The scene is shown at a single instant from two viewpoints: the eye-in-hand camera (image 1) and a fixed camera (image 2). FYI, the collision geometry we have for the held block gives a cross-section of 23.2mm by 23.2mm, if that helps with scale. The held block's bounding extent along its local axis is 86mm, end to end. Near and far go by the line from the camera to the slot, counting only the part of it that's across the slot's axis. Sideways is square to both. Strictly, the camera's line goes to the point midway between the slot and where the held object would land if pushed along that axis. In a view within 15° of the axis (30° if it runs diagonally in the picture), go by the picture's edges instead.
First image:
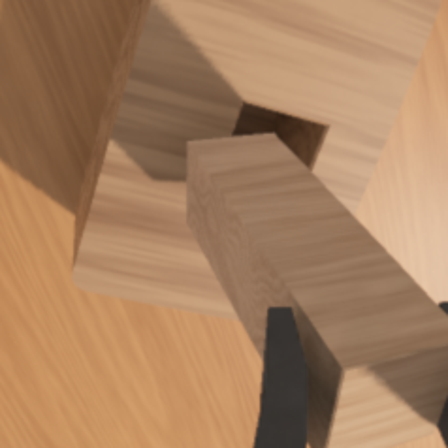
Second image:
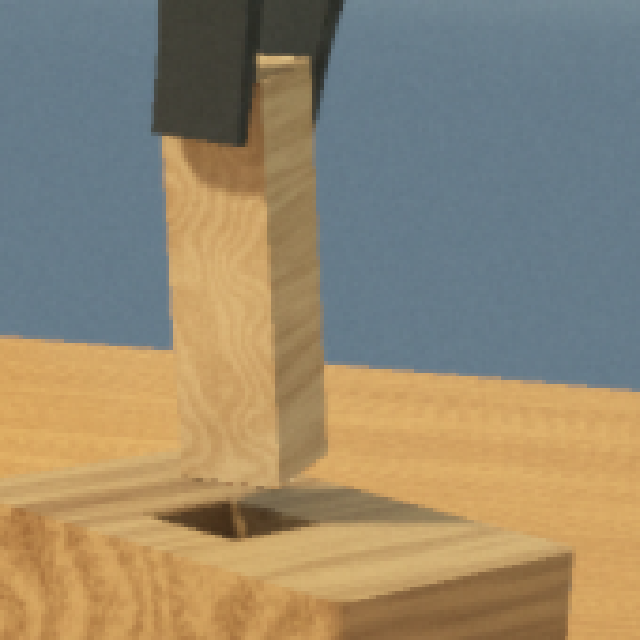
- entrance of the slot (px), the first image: (271, 155)
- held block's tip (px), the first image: (228, 177)
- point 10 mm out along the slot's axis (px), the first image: (280, 170)
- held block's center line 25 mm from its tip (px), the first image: (263, 224)
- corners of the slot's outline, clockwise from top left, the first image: (244, 102), (327, 126), (295, 204), (214, 185)
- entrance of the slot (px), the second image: (232, 519)
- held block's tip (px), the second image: (254, 466)
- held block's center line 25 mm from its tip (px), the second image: (249, 354)
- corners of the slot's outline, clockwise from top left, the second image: (148, 515), (231, 500), (316, 523), (233, 539)
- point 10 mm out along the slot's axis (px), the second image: (235, 473)
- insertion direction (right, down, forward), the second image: [-0.06, 0.96, 0.26]
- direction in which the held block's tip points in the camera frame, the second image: [0.05, 0.93, 0.37]
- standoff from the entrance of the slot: 8.7 mm
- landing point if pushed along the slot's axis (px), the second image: (252, 506)
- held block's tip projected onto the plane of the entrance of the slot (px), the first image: (223, 164)
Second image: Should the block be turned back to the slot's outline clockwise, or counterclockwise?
clockwise
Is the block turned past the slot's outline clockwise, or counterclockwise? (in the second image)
counterclockwise
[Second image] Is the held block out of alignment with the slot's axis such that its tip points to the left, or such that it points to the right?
right
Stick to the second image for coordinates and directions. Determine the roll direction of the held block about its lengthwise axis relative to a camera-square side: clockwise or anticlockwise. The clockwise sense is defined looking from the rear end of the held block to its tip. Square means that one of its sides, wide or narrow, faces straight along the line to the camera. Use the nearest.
clockwise
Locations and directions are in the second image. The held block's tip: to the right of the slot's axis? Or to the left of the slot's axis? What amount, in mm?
right, 4.1 mm
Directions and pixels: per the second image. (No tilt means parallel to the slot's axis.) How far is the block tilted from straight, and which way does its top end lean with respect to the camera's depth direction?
7 degrees, top end toward the camera
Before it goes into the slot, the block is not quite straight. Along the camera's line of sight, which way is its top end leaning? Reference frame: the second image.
Toward the camera
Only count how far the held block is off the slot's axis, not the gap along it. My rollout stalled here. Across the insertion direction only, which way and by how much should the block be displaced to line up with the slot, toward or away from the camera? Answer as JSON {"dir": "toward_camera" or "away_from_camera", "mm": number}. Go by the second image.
{"dir": "toward_camera", "mm": 12.9}
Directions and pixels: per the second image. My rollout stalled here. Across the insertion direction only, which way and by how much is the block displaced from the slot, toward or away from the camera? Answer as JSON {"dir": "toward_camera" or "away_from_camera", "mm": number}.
{"dir": "away_from_camera", "mm": 12.9}
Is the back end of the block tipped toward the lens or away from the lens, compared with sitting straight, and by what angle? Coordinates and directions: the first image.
Away from the lens, 6°
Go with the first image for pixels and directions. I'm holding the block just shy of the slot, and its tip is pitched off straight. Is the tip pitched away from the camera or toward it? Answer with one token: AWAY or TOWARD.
TOWARD
